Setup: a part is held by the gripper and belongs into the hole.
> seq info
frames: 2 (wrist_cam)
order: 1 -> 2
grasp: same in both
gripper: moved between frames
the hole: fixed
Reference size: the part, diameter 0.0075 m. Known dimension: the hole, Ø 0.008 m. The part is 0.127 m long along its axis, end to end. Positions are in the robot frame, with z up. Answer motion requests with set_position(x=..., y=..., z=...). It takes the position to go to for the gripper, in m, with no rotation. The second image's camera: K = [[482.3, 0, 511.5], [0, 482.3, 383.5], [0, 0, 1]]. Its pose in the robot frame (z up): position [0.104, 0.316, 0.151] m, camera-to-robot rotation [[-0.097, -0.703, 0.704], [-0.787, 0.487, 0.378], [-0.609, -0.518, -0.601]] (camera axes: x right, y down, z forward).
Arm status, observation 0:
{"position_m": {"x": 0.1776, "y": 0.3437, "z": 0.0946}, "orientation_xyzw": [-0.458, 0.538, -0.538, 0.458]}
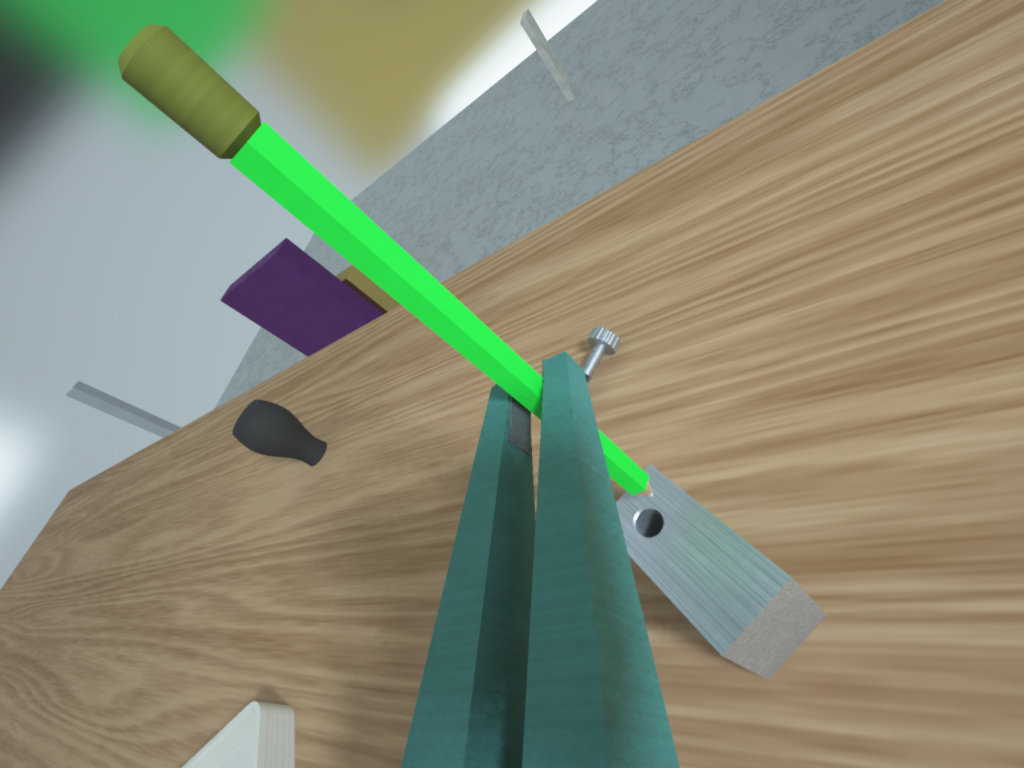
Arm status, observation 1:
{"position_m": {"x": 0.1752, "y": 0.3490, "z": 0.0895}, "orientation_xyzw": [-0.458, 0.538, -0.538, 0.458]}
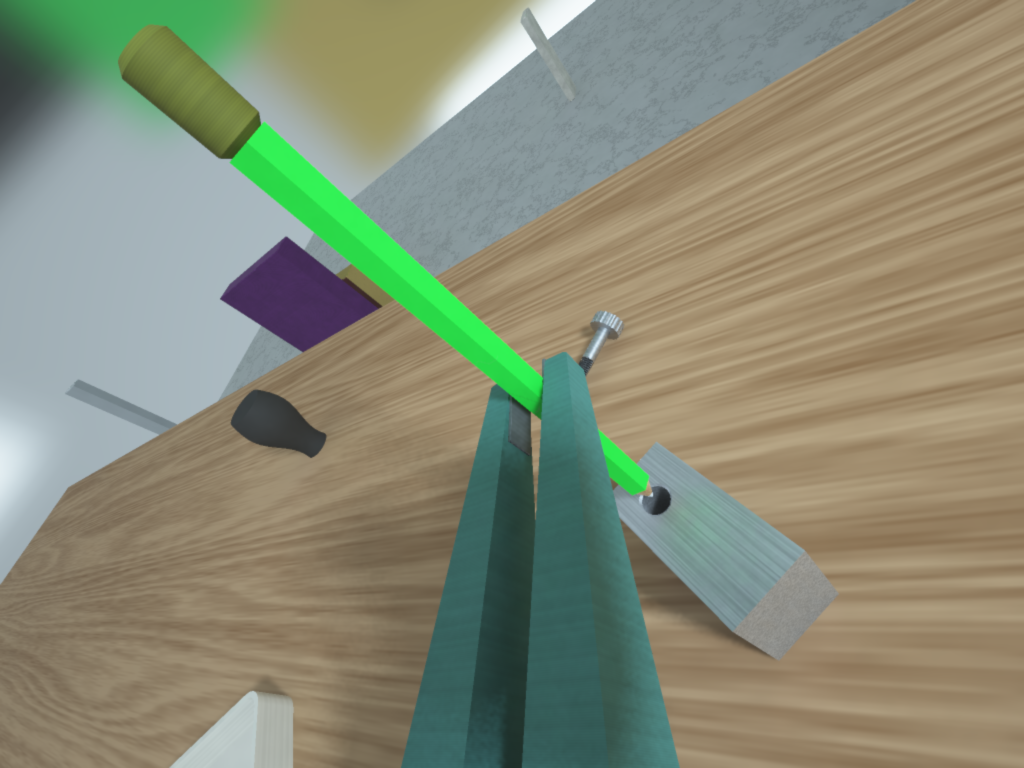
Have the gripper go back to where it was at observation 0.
set_position(x=0.1776, y=0.3437, z=0.0946)
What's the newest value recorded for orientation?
[-0.458, 0.538, -0.538, 0.458]
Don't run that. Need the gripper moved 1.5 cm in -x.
set_position(x=0.1602, y=0.3490, z=0.0895)
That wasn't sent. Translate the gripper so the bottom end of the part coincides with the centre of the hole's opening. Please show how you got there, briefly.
Now at {"x": 0.1752, "y": 0.3490, "z": 0.0895}
Move by {"x": -0.0006, "y": -0.0001, "z": -0.0015}
x: 0.1752 - 0.0006 = 0.1746
y: 0.3490 - 0.0001 = 0.3489
z: 0.0895 - 0.0015 = 0.0880
Final answer: set_position(x=0.1746, y=0.3489, z=0.0880)
